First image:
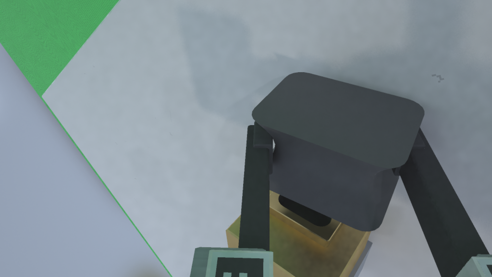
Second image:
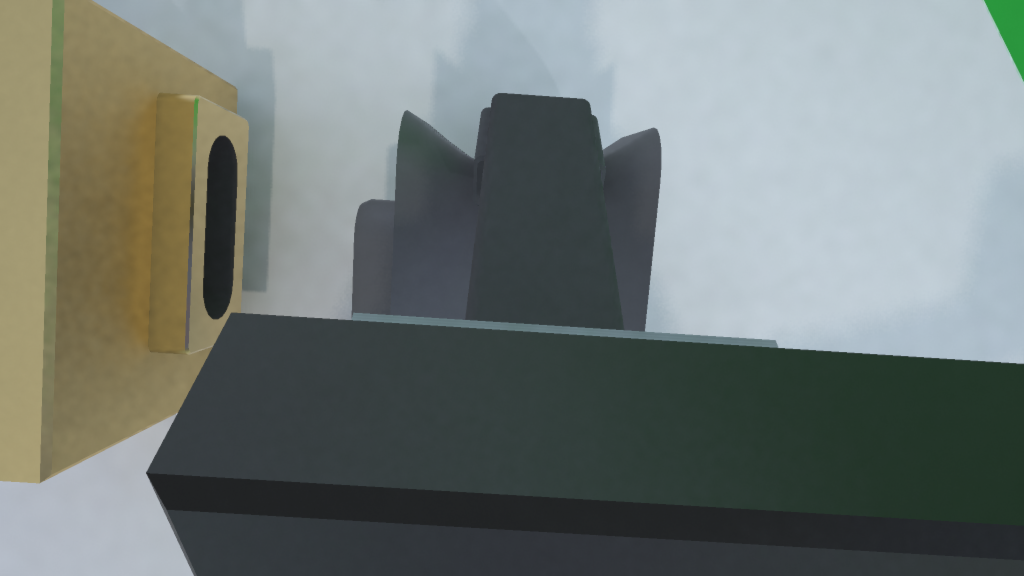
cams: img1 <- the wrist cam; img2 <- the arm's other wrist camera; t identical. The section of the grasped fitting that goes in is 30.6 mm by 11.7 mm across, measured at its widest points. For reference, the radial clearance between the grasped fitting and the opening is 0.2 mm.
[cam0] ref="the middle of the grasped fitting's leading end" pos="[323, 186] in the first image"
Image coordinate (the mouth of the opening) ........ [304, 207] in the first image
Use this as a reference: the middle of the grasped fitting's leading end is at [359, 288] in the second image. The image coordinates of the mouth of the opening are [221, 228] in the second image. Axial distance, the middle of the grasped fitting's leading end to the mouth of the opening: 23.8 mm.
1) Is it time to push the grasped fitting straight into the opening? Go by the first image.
Not yet. Turn the grasped fitting 6 degrees clockwise, as seen from its rear end. Shift the grasped fitting 8 mm left and 3 mm to the far side. Then guide it straight in.

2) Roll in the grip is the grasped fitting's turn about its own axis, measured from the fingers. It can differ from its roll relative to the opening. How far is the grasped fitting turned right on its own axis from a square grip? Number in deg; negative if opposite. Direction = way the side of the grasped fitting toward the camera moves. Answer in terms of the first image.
-30

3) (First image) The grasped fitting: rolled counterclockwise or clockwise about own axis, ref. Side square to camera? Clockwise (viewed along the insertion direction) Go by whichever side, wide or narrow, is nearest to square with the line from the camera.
clockwise
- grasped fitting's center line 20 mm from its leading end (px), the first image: [328, 156]
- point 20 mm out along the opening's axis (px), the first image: [307, 183]
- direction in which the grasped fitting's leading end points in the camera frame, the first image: [0.04, 0.75, 0.66]
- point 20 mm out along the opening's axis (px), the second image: [339, 236]
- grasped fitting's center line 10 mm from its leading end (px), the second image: [418, 292]
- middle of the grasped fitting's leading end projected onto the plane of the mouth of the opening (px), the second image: [219, 279]
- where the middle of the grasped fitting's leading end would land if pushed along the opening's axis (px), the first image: [318, 215]
